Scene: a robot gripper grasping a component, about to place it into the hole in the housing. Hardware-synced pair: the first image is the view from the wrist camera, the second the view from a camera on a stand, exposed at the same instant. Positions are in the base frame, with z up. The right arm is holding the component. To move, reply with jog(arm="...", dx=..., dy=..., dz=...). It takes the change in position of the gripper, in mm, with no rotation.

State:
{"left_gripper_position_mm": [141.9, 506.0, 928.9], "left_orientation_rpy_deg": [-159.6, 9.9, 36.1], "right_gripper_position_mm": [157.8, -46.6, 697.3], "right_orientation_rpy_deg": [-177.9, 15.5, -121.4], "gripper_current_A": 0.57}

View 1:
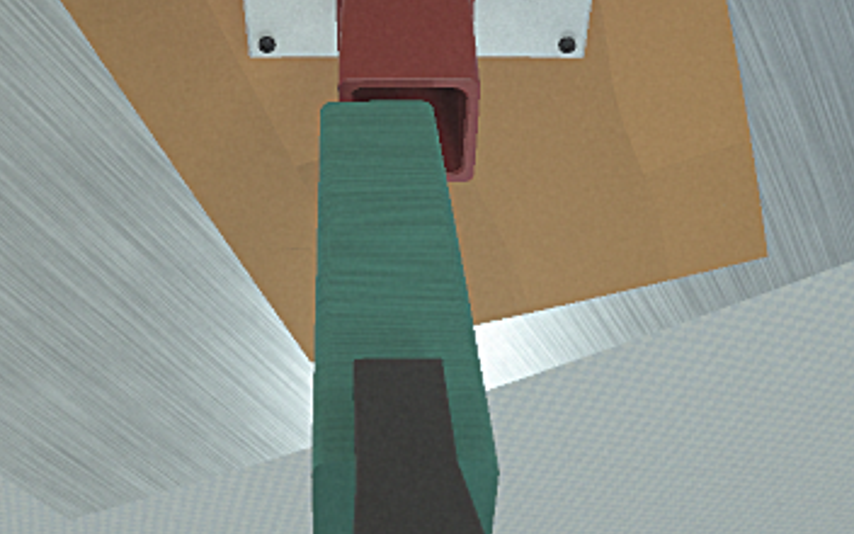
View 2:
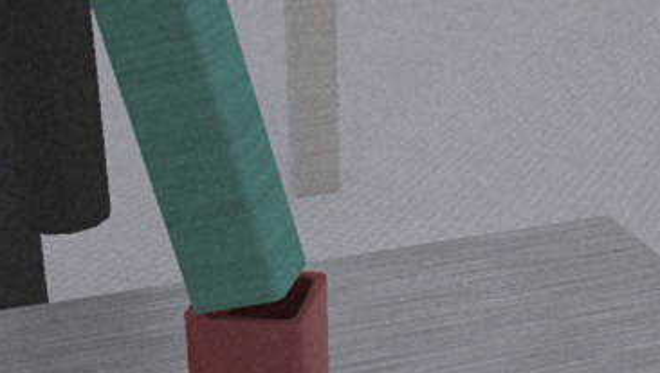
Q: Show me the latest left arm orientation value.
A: [-159.6, 9.9, 36.1]
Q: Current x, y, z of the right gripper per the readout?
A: [157.8, -46.6, 697.3]
